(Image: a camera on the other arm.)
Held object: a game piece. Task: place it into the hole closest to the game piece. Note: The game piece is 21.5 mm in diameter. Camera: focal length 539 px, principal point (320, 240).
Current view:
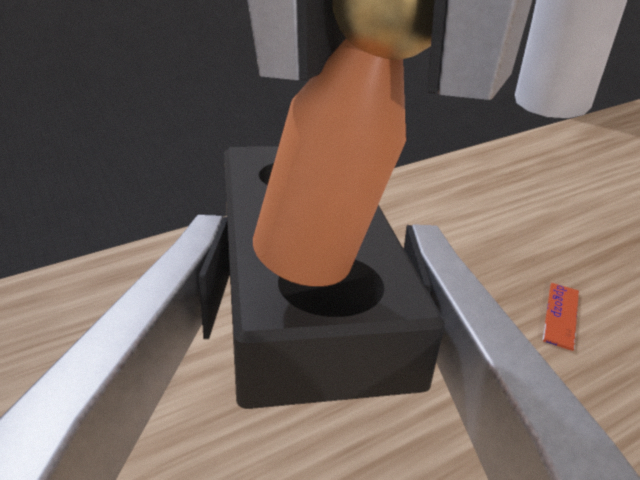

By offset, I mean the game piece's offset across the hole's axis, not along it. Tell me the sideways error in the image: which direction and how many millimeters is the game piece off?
Left, 6.7 mm

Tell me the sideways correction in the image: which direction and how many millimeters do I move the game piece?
Right, 6.7 mm

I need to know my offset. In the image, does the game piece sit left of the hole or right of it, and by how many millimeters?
Left of it, 6.7 mm

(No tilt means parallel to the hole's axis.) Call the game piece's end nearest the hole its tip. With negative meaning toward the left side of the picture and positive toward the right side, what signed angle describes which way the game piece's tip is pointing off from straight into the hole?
-14°

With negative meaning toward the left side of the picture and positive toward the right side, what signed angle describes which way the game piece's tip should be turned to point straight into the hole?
+14°

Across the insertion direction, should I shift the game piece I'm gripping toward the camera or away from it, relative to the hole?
I should shift it away from the camera.

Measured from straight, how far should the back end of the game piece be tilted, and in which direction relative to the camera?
5°, away from the camera

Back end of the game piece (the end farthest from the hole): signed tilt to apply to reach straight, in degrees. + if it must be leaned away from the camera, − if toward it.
5°
